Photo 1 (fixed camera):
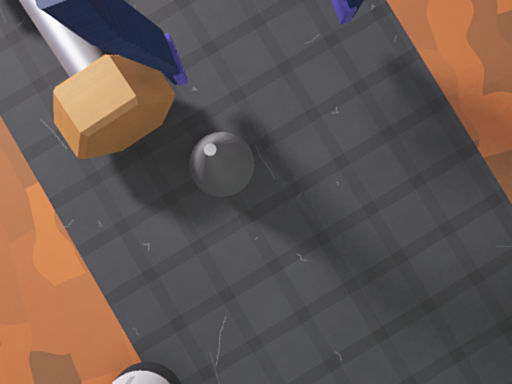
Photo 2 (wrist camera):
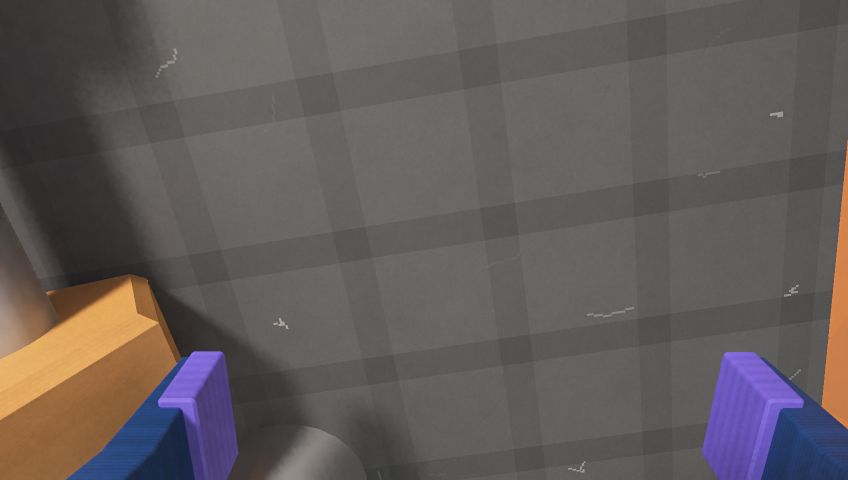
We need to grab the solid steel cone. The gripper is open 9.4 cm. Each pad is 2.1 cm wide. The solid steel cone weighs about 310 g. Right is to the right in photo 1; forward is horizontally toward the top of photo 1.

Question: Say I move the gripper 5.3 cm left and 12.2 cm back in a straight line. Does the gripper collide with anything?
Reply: Yes
